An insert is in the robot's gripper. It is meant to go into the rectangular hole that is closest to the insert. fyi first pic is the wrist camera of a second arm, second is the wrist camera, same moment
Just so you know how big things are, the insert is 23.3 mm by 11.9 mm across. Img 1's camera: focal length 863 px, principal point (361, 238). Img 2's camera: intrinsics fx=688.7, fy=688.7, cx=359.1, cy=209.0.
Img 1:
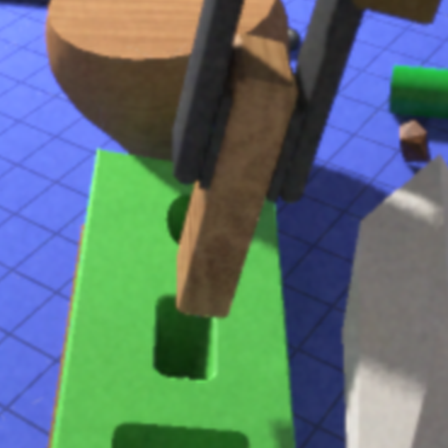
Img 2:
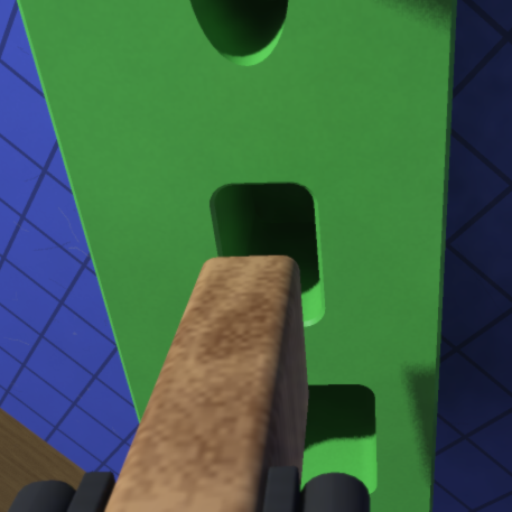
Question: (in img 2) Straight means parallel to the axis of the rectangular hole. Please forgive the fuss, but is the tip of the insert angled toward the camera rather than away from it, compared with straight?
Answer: No
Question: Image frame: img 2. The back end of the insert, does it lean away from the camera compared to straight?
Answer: No
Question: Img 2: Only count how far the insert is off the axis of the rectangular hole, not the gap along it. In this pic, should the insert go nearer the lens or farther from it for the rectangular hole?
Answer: Farther
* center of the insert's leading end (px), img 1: (201, 287)
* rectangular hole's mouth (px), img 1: (185, 335)
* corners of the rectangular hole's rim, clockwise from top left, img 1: (158, 294), (214, 301), (214, 380), (154, 374)
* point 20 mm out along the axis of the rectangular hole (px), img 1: (202, 281)
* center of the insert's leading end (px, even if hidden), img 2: (258, 331)
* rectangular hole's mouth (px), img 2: (270, 259)
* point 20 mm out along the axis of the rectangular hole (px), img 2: (253, 354)
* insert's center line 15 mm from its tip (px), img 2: (241, 410)
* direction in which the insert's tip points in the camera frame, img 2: [-0.01, -0.42, 0.91]
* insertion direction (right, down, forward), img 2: [0.00, -0.53, 0.85]
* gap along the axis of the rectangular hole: 17 mm
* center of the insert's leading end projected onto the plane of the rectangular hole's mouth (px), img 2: (272, 253)
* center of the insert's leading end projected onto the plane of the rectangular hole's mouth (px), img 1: (187, 332)
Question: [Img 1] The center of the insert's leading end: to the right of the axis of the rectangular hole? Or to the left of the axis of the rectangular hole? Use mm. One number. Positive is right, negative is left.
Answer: 0
